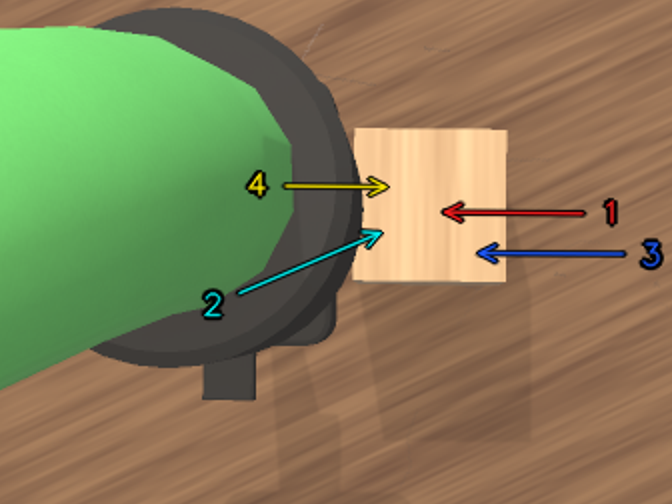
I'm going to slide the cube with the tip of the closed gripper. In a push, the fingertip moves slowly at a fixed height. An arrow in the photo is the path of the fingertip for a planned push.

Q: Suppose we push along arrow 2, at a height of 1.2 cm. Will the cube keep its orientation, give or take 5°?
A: Yes.
